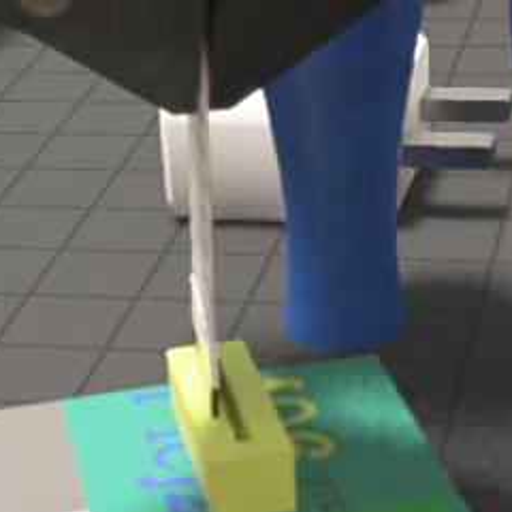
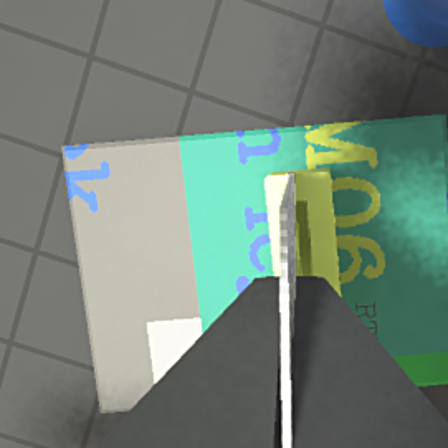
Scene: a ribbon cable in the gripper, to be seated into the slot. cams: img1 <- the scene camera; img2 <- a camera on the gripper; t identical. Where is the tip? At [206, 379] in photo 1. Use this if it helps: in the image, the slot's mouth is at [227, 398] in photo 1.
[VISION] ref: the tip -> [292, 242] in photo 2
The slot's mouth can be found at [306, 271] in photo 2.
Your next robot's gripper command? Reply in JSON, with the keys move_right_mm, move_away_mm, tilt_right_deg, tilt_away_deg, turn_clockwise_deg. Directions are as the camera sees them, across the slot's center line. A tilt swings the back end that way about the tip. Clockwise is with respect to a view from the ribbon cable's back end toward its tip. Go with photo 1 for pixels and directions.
{"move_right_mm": 2.5, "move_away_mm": -4.7, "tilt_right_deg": -2, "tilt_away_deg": -2, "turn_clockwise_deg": -4}
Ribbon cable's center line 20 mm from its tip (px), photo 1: [201, 233]
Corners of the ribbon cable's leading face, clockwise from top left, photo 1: [193, 344], [201, 343], [219, 417], [211, 418]
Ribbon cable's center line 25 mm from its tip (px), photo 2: [290, 271]
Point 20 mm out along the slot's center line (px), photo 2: [301, 303]
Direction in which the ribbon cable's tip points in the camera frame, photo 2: [-0.06, -0.14, 0.99]
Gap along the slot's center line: 0.5 mm
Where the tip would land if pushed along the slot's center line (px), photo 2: [292, 242]
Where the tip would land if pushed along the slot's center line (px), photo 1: [206, 382]
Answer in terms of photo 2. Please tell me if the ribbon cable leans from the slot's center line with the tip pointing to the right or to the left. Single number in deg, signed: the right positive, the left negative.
-3
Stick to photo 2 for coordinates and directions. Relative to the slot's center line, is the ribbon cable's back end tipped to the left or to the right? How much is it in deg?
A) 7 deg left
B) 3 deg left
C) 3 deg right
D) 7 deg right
C
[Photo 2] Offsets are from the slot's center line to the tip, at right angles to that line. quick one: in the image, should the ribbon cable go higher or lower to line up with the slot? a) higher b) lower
b
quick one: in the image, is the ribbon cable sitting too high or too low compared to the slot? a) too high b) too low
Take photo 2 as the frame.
a
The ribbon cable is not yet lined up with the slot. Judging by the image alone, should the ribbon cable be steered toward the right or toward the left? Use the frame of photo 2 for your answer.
Toward the right
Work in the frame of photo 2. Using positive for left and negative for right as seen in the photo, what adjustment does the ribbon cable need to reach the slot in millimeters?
-2.2 mm
